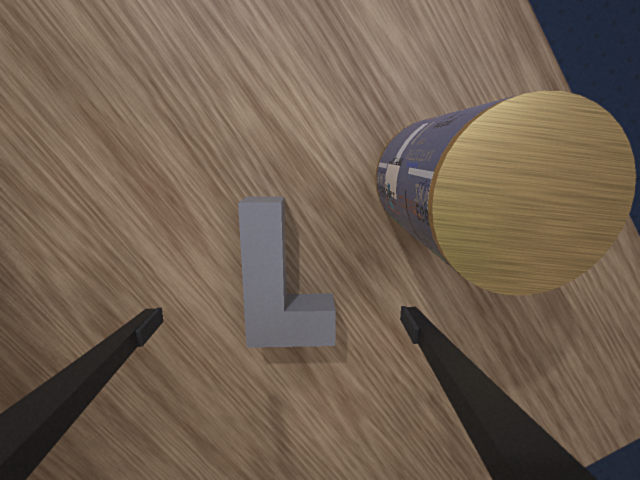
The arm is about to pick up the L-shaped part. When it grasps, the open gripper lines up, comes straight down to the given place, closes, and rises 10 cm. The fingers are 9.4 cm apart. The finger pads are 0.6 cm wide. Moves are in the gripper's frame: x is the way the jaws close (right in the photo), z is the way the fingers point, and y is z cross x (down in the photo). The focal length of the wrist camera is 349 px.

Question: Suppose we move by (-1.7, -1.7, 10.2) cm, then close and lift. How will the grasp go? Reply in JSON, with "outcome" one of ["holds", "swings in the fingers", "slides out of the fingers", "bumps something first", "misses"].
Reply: {"outcome": "holds"}
